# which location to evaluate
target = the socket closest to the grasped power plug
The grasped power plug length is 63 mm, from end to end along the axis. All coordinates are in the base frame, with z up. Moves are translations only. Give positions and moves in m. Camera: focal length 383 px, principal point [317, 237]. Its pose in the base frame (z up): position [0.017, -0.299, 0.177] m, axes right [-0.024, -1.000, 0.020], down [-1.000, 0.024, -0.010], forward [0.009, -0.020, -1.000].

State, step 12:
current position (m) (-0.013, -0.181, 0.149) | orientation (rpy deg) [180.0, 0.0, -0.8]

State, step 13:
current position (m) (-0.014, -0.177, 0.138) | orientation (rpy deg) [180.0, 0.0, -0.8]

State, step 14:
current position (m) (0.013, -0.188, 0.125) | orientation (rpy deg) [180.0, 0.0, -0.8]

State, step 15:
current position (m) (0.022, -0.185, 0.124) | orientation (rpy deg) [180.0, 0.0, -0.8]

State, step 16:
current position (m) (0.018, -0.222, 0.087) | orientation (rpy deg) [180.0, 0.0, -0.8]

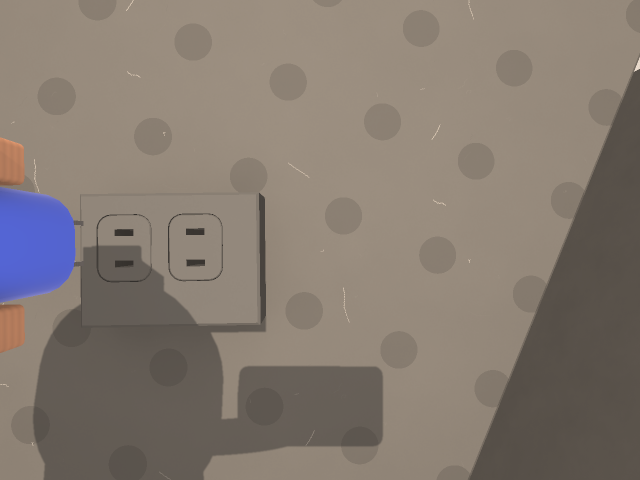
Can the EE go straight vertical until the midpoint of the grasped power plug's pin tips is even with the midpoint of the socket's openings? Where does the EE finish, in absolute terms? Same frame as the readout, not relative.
(0.018, -0.222, 0.054)

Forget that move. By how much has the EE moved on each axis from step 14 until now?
(0.005, -0.034, -0.038)
